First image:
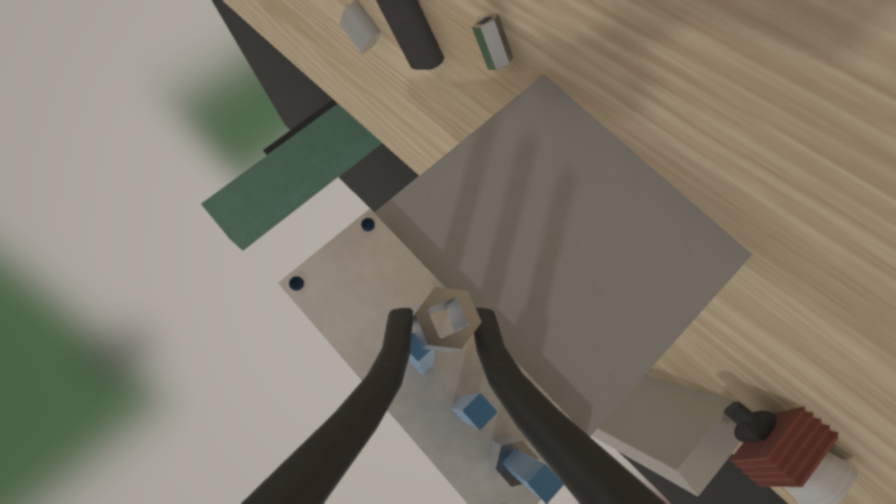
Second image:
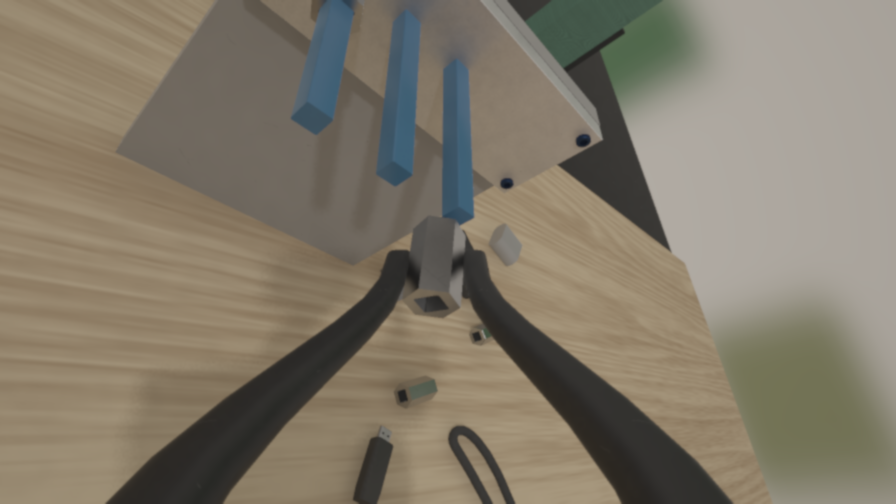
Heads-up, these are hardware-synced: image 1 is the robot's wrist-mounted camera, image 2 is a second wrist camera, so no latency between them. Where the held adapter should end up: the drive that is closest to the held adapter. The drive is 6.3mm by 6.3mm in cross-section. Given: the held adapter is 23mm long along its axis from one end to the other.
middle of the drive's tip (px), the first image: (419, 344)
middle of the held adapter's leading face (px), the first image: (438, 326)
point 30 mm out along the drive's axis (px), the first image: (415, 326)
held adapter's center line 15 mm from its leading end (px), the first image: (444, 320)
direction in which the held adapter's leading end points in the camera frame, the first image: [-0.11, 0.23, 0.97]
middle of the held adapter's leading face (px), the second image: (439, 231)
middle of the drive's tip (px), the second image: (458, 217)
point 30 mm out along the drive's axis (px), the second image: (459, 322)
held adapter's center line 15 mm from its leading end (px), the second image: (434, 277)
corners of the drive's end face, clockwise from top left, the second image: (441, 216), (459, 206), (475, 217), (457, 227)
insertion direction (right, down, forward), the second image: [0.00, -0.84, 0.54]
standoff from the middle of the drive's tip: 1 mm
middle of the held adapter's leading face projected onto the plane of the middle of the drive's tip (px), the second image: (439, 227)
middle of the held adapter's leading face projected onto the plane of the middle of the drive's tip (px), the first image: (438, 327)
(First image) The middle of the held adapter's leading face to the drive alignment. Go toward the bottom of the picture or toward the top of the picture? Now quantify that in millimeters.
4 mm down
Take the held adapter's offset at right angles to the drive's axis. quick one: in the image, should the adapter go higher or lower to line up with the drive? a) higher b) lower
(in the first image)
b
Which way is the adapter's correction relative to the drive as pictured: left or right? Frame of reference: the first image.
Left
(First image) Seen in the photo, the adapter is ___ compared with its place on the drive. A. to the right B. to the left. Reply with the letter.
A
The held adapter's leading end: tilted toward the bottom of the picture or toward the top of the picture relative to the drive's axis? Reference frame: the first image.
up
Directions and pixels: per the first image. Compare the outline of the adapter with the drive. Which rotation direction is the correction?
Counterclockwise
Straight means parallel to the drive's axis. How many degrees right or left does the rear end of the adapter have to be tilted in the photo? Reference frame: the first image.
4.3° left.
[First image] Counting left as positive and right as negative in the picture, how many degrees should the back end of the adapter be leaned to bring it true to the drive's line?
4.3°
